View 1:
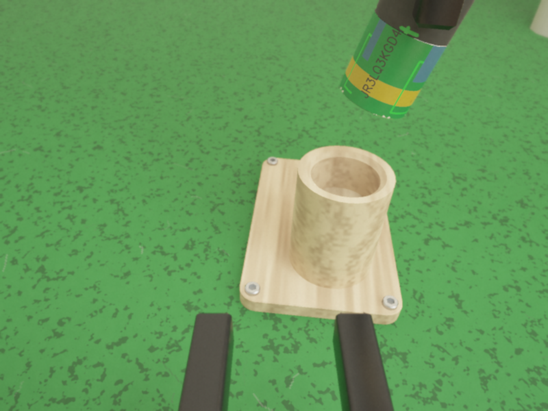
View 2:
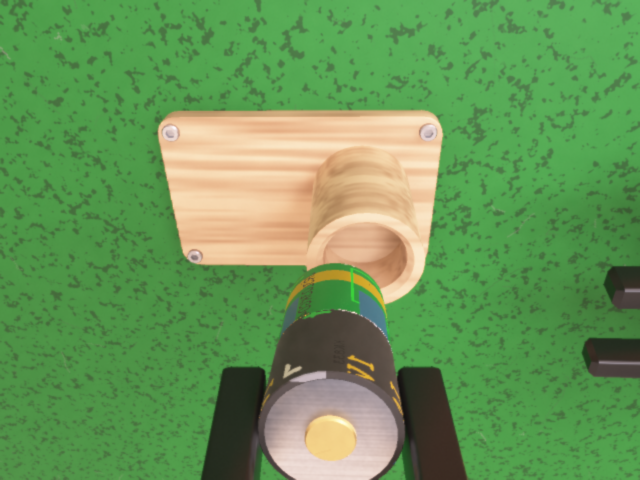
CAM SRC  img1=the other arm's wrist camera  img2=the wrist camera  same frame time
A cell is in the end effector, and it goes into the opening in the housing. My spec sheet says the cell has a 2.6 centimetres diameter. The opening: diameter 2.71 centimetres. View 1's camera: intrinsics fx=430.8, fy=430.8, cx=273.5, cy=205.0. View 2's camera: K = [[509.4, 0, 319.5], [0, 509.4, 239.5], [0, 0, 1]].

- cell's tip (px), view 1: (372, 98)
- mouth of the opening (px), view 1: (346, 172)
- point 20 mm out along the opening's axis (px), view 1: (355, 126)
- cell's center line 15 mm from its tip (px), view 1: (393, 60)
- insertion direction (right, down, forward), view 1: [-0.05, 0.76, 0.64]
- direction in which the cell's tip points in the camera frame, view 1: [-0.32, 0.71, 0.62]
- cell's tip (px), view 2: (335, 307)
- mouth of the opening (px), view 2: (365, 263)
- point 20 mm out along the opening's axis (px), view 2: (367, 306)
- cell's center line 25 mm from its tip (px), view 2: (333, 358)
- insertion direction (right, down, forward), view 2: [0.04, -0.57, 0.82]
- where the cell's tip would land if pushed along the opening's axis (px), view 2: (336, 248)
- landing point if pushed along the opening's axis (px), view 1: (359, 160)

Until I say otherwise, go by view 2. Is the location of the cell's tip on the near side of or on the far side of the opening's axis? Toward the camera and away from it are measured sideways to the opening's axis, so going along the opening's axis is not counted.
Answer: near side

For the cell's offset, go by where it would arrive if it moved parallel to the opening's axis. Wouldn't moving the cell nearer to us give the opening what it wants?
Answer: No

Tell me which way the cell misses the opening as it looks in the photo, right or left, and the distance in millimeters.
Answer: Left, 8.8 millimeters

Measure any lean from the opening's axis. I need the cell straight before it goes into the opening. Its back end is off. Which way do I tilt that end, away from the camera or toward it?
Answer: Away from the camera.

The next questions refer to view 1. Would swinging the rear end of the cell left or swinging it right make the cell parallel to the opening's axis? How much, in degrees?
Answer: left, 16°

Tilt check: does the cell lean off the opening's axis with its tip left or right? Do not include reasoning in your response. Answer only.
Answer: left

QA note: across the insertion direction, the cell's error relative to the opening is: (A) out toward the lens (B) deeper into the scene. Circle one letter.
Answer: B

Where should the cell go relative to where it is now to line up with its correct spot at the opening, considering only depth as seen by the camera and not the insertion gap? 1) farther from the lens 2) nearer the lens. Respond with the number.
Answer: 2
